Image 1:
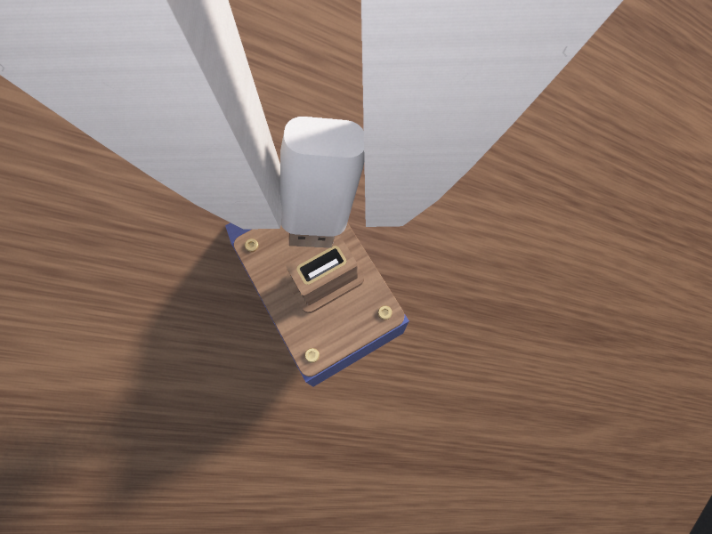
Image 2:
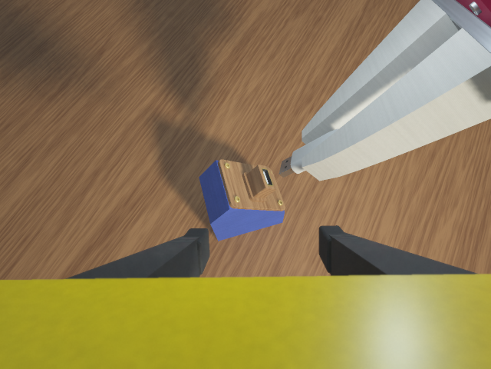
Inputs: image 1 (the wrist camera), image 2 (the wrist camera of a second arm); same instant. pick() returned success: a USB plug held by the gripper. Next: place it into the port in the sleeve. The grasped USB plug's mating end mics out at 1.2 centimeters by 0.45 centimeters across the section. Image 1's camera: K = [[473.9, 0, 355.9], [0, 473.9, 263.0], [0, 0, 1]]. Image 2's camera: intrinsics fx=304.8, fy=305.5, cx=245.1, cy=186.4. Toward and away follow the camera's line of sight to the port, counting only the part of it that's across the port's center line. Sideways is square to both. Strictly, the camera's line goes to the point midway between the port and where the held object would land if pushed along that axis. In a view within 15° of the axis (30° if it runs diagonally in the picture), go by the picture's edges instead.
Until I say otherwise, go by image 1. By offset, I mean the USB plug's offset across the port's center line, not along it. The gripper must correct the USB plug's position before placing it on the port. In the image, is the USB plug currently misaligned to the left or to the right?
To the left
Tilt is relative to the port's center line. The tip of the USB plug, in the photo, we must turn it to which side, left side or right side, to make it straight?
right
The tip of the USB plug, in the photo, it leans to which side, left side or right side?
left
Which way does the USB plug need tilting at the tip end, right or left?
Right
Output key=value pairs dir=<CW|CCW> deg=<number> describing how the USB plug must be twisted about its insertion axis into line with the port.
dir=CCW deg=30
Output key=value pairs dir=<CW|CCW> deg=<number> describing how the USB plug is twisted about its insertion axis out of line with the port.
dir=CW deg=30
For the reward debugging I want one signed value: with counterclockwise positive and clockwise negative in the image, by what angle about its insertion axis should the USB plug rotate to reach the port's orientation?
30°
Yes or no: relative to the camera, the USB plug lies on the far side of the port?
Yes
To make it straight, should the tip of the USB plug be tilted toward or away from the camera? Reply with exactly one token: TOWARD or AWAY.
AWAY
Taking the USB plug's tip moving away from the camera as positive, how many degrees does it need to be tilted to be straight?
2°
